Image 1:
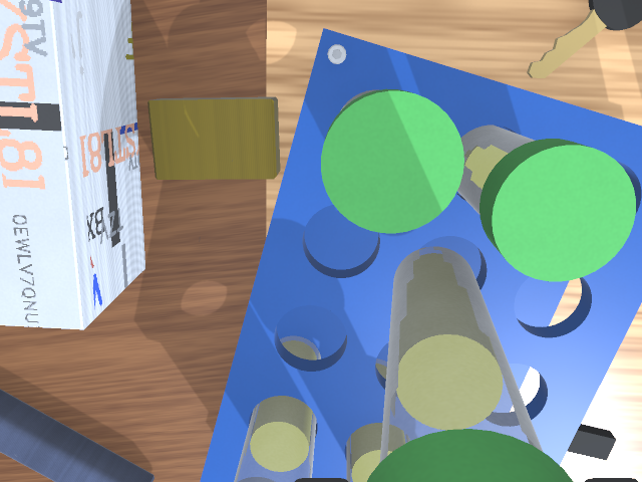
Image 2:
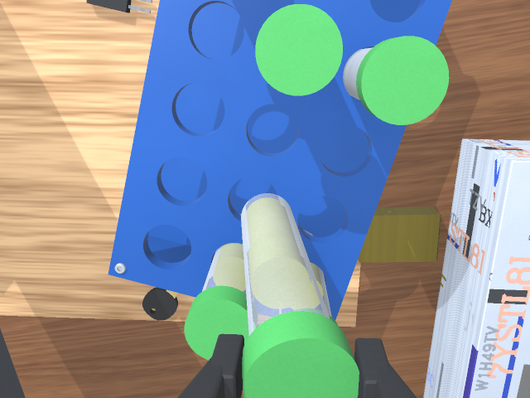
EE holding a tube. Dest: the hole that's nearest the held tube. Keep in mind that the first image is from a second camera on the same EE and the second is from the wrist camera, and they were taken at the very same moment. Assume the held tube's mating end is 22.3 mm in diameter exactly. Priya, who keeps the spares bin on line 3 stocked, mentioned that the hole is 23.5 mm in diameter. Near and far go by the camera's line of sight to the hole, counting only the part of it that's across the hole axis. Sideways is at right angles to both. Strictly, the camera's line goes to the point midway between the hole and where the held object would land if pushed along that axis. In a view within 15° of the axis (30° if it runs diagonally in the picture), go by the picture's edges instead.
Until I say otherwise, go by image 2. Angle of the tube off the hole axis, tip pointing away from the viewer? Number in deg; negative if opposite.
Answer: -2
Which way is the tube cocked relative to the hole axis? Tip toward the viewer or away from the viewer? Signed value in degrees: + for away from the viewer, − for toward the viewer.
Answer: -2
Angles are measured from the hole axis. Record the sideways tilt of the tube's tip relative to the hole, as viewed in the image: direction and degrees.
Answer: Left, 7°
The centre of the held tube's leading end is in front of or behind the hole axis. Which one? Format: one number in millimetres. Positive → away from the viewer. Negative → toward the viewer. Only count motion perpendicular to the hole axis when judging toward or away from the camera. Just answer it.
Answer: +1.2
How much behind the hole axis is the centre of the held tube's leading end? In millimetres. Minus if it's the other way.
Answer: +1.2
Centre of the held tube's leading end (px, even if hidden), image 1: x=433, y=284
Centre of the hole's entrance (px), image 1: x=447, y=272
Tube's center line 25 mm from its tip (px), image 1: x=438, y=317
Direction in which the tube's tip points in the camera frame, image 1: [0.15, -0.24, 0.96]
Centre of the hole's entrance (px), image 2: x=252, y=201
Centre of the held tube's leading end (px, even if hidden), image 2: x=266, y=216
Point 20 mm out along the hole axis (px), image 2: x=250, y=215
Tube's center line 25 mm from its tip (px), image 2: x=271, y=241
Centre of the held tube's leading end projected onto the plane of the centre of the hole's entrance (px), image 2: x=267, y=205
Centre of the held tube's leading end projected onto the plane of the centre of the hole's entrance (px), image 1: x=425, y=265
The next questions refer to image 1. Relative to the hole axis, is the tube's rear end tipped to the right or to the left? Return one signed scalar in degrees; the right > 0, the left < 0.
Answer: -4
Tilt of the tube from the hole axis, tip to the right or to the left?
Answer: Right
